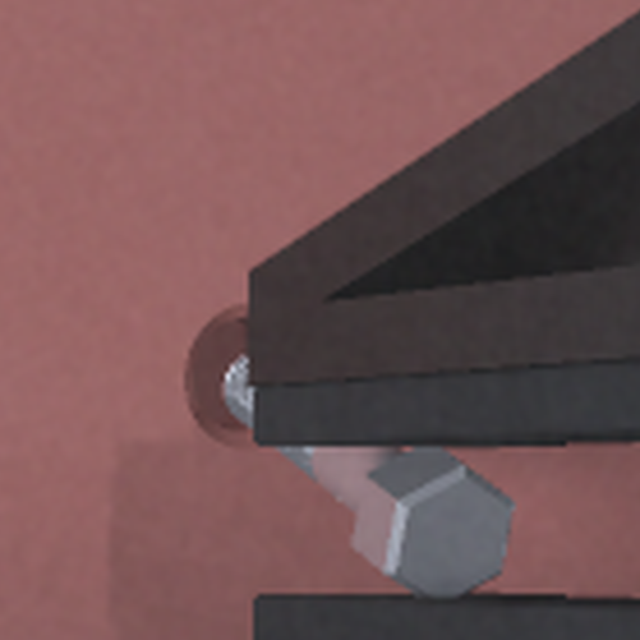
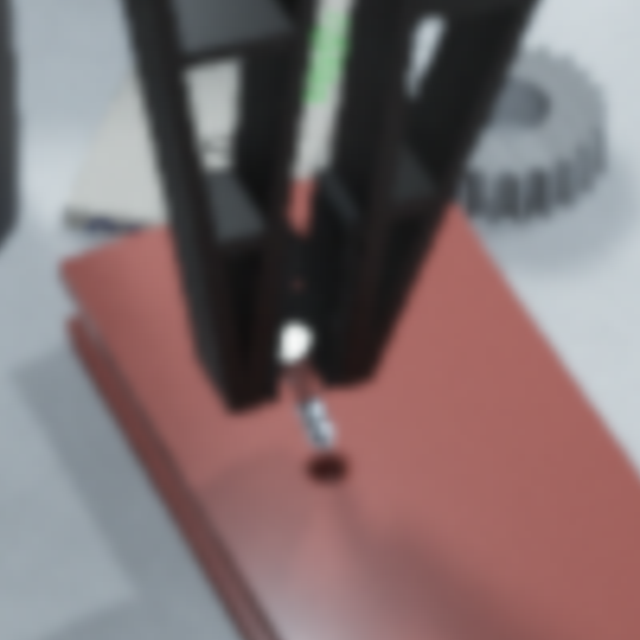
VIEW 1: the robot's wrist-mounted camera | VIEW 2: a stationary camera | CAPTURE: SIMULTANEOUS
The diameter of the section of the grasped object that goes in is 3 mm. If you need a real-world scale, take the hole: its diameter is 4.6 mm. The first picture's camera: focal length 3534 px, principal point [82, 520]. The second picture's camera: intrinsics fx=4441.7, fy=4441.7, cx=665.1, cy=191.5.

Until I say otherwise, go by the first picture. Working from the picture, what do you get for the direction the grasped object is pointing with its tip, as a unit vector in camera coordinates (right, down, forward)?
[-0.36, -0.35, 0.86]
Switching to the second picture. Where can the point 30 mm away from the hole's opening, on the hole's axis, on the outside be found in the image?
[316, 280]
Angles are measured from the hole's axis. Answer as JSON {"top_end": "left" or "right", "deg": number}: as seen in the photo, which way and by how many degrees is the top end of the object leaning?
{"top_end": "left", "deg": 11.6}
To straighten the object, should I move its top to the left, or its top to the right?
Top to the right
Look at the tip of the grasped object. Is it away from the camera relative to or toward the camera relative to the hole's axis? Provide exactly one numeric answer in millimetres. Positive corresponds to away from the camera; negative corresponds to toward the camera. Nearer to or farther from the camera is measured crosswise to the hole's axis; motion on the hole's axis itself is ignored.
1.3
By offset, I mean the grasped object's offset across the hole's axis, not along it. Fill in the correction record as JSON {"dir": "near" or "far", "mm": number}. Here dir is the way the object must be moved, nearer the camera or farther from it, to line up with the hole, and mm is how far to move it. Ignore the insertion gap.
{"dir": "near", "mm": 1.3}
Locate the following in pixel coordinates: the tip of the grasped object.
[322, 439]
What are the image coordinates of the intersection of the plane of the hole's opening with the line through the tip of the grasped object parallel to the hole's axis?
[323, 459]
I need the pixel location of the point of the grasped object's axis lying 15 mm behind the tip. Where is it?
[289, 355]
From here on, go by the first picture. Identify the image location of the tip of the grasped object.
[256, 384]
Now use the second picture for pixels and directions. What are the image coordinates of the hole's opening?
[328, 468]
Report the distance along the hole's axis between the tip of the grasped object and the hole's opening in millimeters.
3.3 mm
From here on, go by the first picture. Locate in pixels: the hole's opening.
[251, 376]
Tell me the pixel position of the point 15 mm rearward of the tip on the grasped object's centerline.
[427, 519]
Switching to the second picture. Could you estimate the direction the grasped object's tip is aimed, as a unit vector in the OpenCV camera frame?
[0.19, 0.67, 0.72]
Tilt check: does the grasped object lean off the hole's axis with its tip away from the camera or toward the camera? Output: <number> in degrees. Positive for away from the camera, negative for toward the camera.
2.7
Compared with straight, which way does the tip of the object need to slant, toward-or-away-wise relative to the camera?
Toward the camera
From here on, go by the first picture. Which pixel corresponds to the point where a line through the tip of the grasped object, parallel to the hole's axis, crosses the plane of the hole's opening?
[218, 374]
